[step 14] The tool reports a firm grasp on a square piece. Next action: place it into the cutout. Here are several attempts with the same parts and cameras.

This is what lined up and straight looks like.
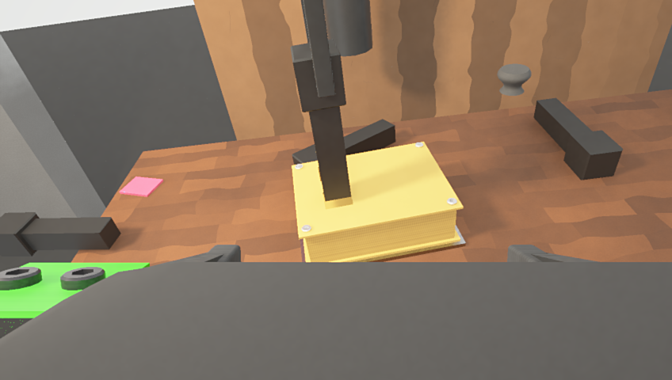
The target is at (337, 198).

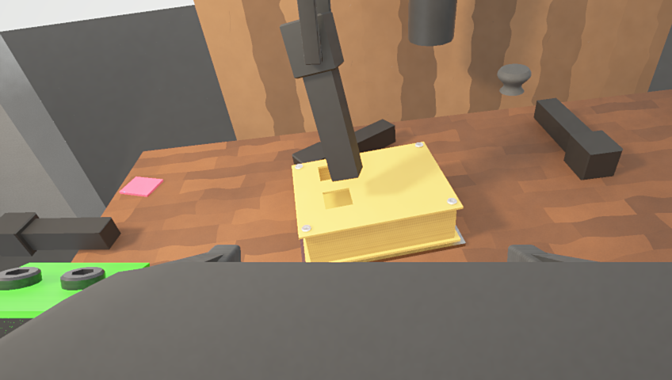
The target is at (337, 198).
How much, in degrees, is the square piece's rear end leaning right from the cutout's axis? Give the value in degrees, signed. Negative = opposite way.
-7

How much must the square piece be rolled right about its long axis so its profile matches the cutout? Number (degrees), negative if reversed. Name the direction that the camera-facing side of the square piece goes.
18

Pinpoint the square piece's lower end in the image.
(347, 174)

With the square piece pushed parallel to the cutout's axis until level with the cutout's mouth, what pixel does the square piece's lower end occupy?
(351, 198)

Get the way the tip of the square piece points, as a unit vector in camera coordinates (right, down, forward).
[0.25, 0.89, 0.38]

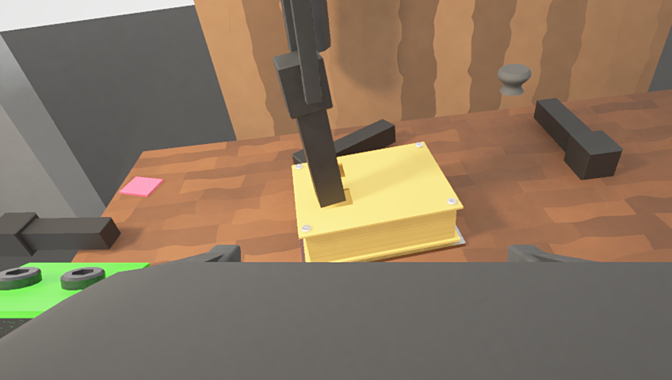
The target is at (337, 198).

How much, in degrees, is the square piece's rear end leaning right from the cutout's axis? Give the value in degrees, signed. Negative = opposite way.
-3

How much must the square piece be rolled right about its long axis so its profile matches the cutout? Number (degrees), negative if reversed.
-7

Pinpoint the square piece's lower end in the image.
(330, 197)

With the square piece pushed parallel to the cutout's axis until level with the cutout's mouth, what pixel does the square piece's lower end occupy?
(330, 199)

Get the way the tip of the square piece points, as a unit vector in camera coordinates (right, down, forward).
[0.18, 0.81, 0.56]

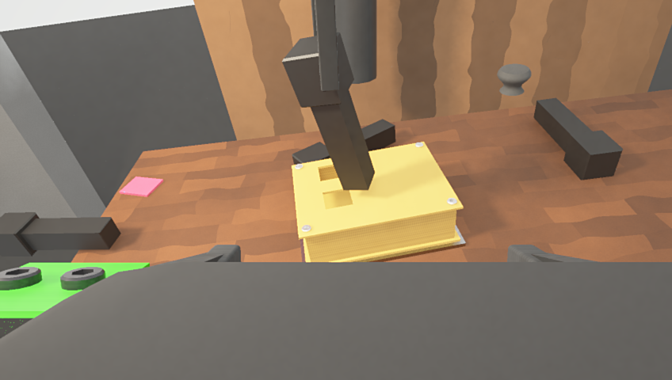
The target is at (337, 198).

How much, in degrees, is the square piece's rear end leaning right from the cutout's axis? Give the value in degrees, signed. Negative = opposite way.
-10

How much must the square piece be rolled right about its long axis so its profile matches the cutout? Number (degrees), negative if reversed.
28

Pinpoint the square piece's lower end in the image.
(359, 181)

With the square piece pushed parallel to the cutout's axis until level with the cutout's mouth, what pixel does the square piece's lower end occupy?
(361, 194)

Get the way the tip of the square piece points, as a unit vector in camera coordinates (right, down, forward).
[0.30, 0.72, 0.63]

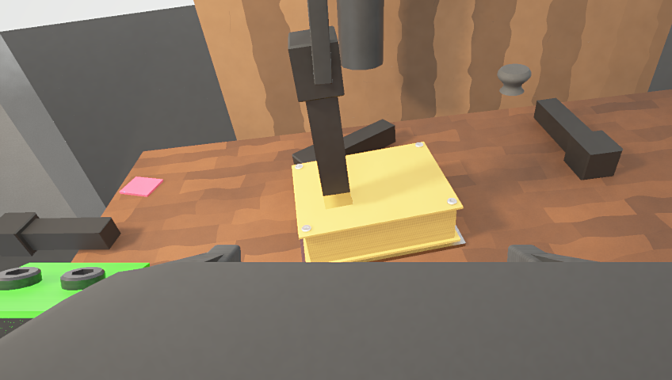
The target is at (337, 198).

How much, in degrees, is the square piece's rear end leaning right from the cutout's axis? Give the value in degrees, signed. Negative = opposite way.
0

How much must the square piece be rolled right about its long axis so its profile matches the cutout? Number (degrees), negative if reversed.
3

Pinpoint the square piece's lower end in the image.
(335, 186)

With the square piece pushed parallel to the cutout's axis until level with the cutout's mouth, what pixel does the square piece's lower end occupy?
(338, 203)

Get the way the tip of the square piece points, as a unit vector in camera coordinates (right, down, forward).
[0.12, 0.78, 0.61]

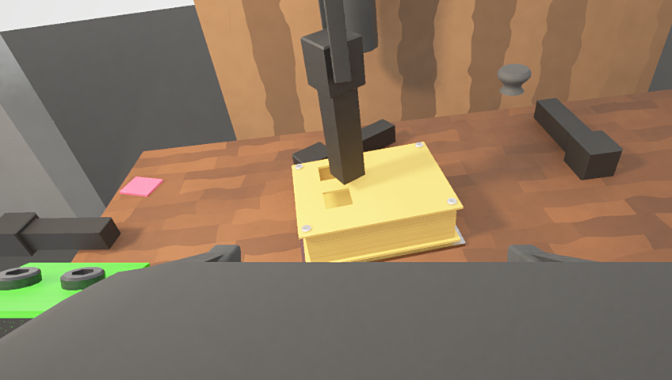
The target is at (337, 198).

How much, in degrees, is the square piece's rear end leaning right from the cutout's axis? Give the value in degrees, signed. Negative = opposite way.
0

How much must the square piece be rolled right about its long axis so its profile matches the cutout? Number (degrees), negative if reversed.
-25

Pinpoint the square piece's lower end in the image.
(347, 174)

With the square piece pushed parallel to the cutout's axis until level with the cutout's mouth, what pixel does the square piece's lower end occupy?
(348, 184)

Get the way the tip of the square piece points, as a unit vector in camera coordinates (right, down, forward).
[0.11, 0.76, 0.64]

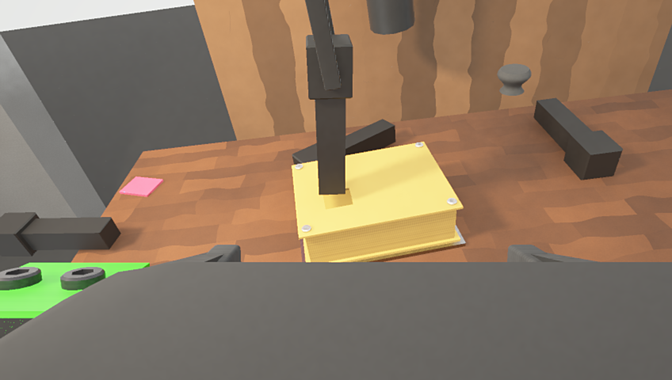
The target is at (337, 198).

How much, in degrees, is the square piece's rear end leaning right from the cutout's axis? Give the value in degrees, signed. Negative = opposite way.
7

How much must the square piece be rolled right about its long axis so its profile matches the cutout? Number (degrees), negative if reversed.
4

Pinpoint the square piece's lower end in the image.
(331, 187)

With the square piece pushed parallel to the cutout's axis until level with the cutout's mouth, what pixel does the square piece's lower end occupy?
(332, 196)

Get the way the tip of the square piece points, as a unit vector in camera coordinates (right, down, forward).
[0.01, 0.83, 0.56]

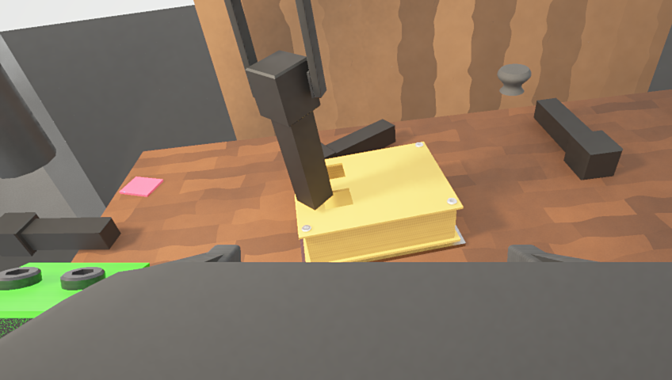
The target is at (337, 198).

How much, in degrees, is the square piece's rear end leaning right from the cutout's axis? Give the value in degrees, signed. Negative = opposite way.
-3

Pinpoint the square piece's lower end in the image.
(315, 198)

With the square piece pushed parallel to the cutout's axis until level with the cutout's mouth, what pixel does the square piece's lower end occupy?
(316, 203)

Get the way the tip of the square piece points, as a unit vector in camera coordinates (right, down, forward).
[0.17, 0.74, 0.65]
